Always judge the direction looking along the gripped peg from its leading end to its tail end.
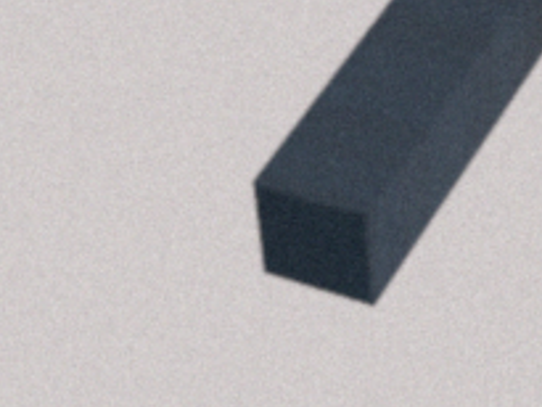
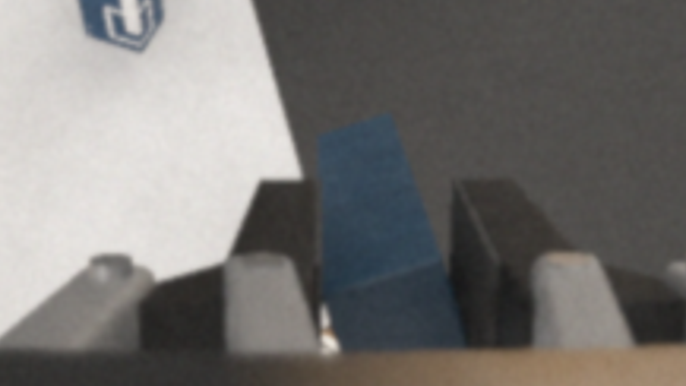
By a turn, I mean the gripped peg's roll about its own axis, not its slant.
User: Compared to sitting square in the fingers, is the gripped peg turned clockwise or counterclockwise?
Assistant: clockwise
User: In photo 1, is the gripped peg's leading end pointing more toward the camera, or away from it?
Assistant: toward
